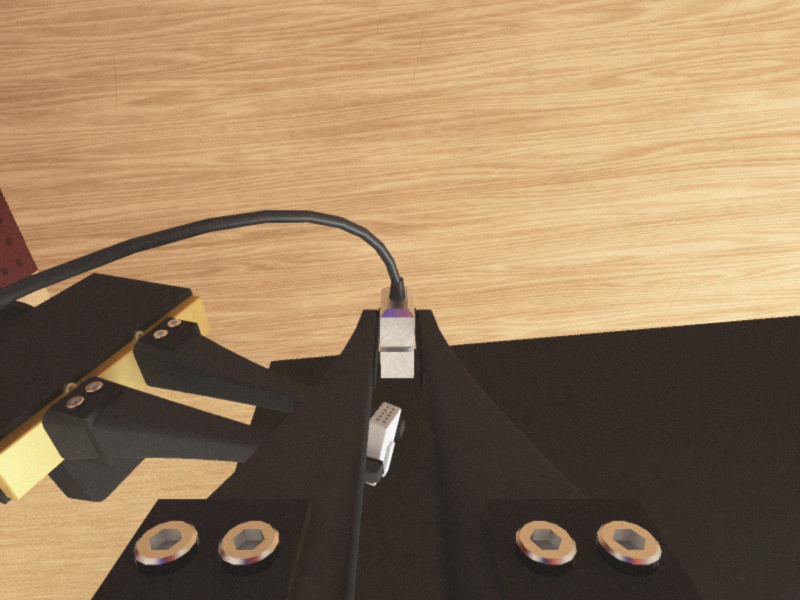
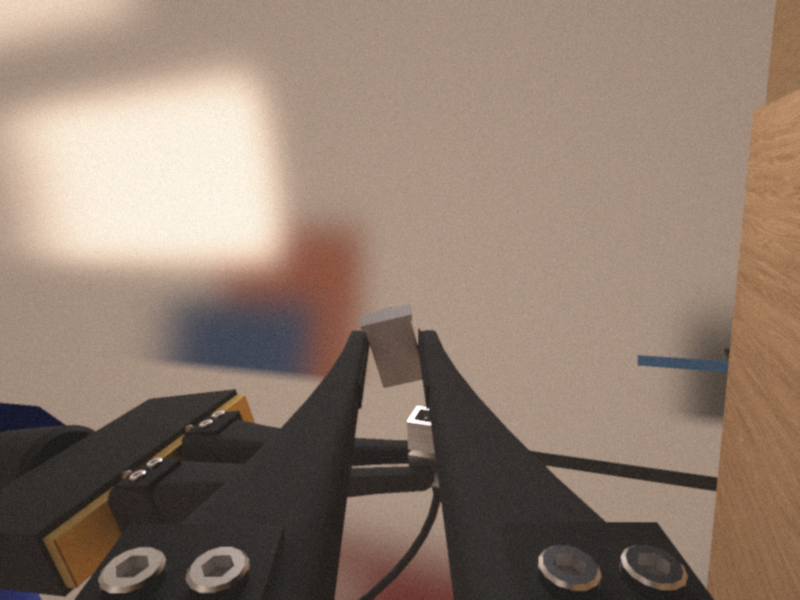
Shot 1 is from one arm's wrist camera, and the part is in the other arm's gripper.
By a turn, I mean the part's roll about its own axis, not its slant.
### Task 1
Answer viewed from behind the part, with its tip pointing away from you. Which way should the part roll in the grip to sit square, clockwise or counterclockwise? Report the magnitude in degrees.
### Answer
Clockwise, 1°
